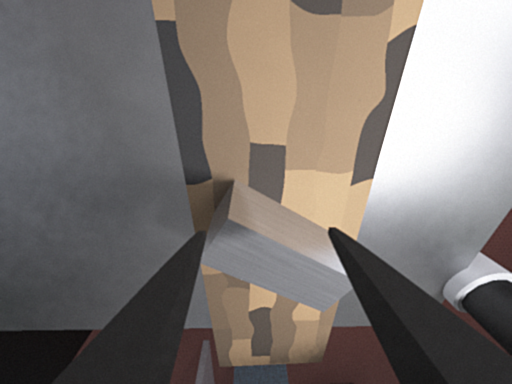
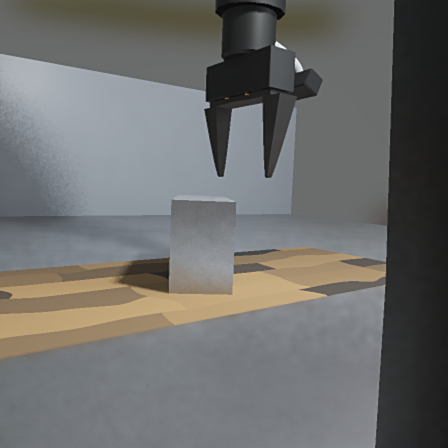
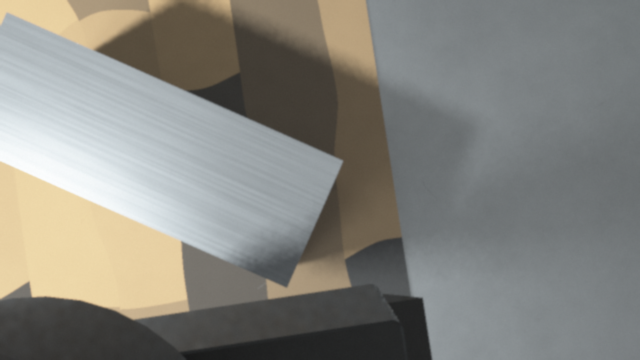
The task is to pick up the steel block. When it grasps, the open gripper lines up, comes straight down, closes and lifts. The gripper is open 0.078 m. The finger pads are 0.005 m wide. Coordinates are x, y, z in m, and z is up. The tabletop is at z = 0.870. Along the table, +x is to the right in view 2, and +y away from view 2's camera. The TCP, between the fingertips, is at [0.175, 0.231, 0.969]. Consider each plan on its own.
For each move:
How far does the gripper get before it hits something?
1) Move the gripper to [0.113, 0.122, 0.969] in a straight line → All the way
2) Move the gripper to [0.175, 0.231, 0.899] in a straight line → All the way
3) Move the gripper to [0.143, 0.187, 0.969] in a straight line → All the way
